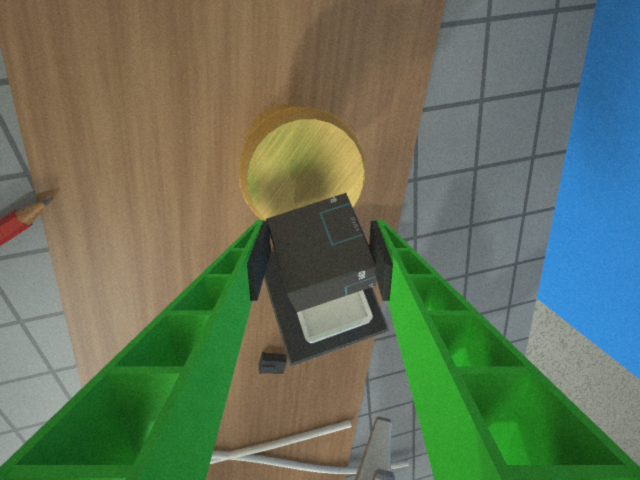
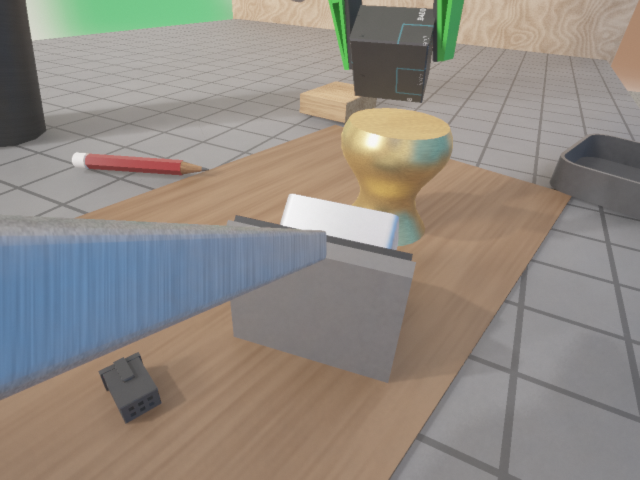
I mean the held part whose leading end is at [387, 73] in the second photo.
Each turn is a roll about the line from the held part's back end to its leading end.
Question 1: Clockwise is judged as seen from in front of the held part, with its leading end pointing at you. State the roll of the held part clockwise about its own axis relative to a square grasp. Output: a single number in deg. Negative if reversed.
18
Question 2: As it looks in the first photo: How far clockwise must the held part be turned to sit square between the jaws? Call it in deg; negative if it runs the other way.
18
